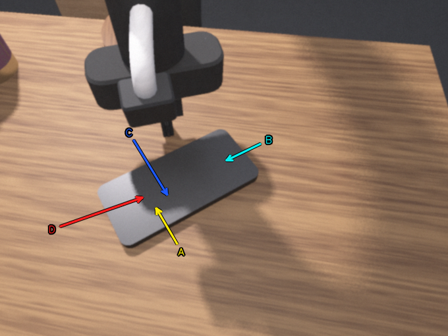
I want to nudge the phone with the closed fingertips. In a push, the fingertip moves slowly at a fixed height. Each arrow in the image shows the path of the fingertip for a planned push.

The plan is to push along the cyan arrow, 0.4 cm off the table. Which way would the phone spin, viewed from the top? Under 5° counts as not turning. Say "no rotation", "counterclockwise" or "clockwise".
no rotation
